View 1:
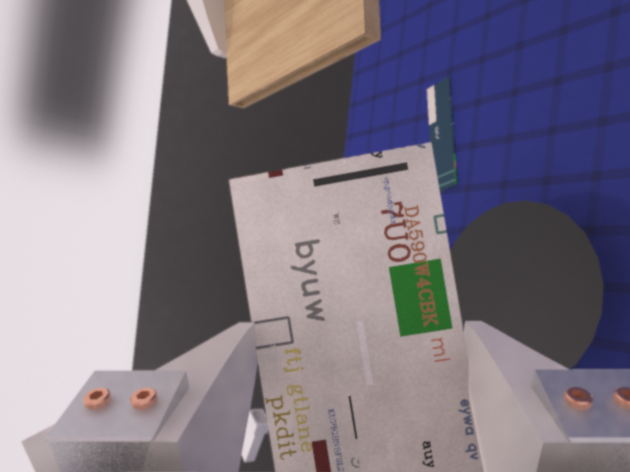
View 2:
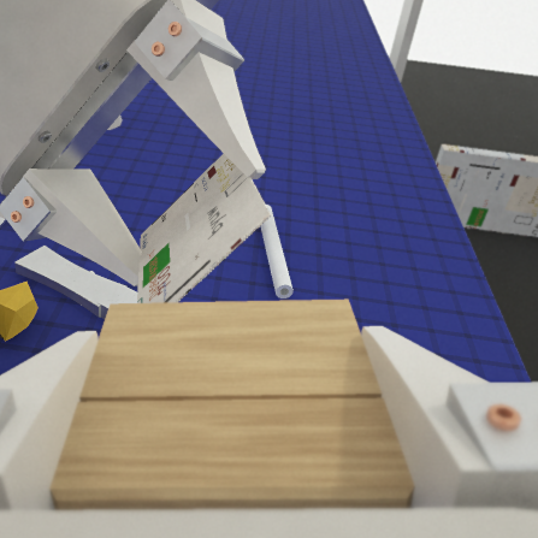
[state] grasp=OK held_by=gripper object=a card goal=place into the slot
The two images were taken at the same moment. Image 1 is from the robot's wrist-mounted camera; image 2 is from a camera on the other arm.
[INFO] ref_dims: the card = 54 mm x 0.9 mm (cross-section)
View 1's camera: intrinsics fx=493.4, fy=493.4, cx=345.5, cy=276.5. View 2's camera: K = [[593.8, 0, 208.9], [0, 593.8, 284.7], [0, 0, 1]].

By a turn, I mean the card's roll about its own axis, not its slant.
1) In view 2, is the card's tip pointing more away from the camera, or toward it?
Toward
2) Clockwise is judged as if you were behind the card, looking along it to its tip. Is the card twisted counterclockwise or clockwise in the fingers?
Counterclockwise
